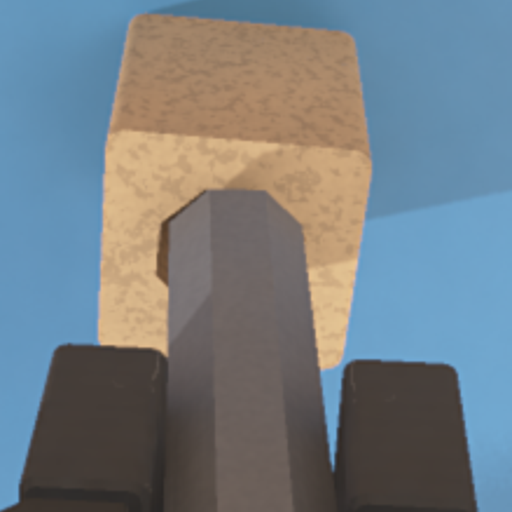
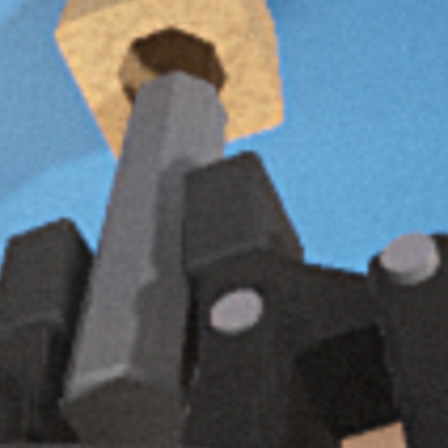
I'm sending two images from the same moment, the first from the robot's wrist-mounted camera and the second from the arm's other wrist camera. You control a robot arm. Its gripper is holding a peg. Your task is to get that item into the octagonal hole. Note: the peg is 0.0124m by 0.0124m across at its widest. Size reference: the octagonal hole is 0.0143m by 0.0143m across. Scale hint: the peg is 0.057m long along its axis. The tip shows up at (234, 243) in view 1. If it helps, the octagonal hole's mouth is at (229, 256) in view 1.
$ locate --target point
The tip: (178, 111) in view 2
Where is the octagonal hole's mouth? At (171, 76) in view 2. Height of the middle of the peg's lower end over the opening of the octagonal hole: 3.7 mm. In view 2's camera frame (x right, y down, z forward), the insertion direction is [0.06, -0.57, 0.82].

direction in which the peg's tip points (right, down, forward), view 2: [0.10, -0.57, 0.82]
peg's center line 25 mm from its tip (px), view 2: (161, 219)

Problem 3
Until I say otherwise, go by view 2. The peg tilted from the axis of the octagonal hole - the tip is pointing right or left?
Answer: right
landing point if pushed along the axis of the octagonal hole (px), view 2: (179, 98)
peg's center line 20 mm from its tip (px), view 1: (240, 367)
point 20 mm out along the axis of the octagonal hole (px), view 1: (225, 374)
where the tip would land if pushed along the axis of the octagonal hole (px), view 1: (235, 223)

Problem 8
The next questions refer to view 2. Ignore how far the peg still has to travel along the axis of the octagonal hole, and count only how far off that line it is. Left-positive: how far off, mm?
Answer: -1.4 mm
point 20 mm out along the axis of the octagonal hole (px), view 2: (164, 152)

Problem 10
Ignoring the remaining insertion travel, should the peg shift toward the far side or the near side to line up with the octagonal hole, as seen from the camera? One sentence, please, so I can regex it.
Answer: It should shift toward the near side.
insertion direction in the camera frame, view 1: [0.00, -0.57, 0.82]

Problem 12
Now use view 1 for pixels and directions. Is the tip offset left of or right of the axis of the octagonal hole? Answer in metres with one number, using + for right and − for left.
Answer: 0.0004
